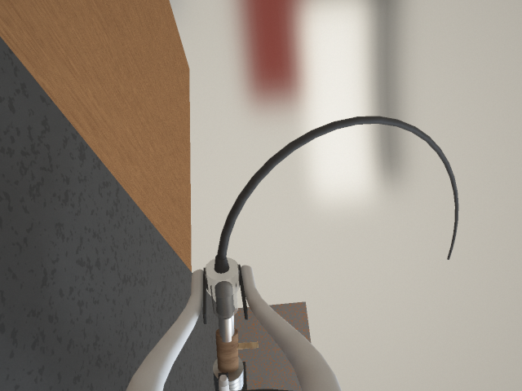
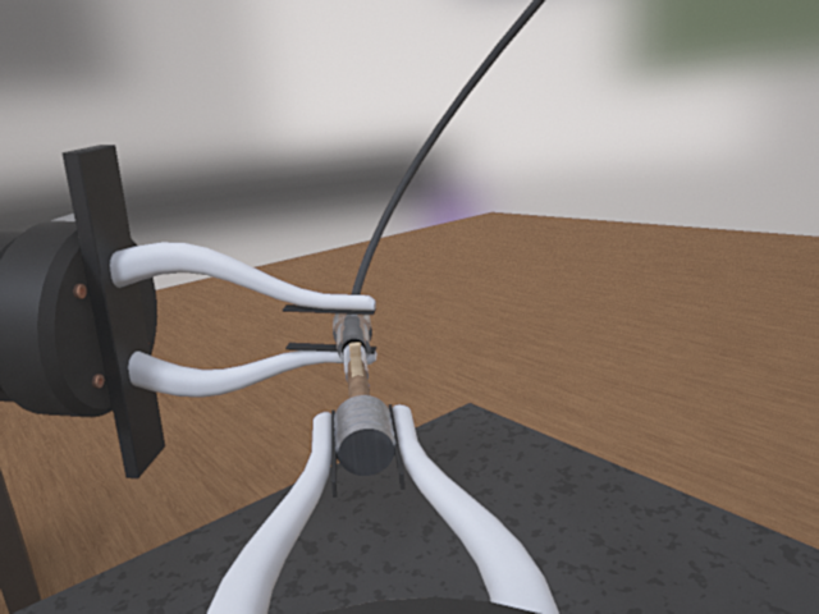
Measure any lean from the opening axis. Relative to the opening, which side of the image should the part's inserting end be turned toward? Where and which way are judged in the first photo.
Left
